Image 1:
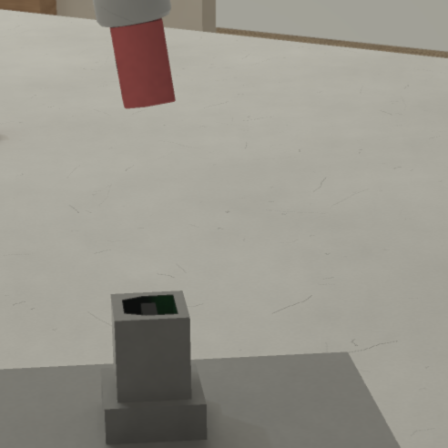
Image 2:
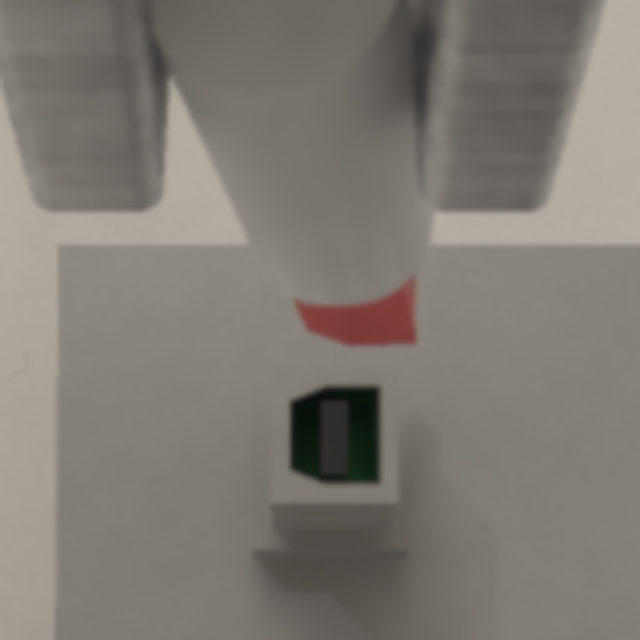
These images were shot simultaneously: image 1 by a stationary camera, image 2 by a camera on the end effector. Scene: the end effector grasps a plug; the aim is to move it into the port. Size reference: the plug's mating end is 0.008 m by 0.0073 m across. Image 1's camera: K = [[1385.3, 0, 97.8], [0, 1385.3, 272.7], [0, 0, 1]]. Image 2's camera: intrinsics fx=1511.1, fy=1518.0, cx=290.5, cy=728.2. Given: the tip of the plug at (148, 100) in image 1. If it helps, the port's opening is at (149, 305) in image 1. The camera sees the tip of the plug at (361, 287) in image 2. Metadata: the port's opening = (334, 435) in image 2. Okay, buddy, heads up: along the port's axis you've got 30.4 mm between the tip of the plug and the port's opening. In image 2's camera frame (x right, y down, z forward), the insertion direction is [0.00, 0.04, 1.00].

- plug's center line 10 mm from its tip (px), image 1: (136, 32)
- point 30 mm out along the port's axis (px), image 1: (143, 107)
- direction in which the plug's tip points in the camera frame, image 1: [0.18, 0.93, 0.33]
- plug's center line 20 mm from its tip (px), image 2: (327, 167)
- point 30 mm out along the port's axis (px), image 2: (347, 330)
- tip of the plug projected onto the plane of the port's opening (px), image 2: (345, 404)
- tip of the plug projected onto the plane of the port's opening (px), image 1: (154, 298)

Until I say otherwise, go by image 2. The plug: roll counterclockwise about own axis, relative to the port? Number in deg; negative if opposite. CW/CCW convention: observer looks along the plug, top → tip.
0.0

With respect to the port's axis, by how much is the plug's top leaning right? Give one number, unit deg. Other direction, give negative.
-7.9

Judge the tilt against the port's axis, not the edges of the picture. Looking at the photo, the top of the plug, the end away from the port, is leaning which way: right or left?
left

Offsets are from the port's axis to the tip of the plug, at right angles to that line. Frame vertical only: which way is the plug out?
Toward the top

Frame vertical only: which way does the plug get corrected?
Toward the bottom

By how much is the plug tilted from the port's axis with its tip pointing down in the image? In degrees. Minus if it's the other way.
-0.4

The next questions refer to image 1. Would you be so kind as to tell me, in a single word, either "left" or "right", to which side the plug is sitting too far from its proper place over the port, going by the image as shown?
right

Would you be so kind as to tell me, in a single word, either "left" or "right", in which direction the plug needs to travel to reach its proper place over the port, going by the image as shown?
left
